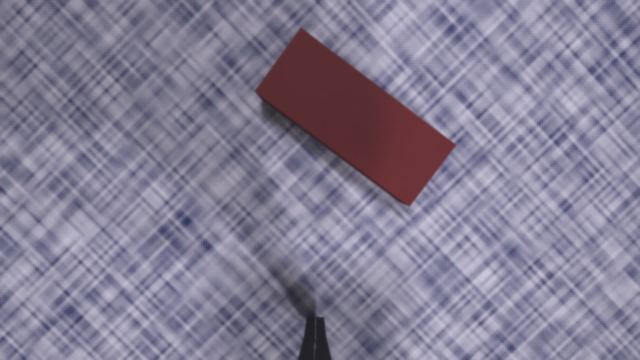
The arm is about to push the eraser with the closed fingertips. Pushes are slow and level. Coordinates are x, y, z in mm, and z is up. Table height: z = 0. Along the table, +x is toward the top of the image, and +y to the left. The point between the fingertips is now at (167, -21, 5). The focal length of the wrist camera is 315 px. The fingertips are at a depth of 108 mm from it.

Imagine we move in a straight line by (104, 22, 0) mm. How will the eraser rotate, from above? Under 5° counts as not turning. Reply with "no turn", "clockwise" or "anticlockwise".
clockwise

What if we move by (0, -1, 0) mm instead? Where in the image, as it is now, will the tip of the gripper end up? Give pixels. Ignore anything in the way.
(316, 325)
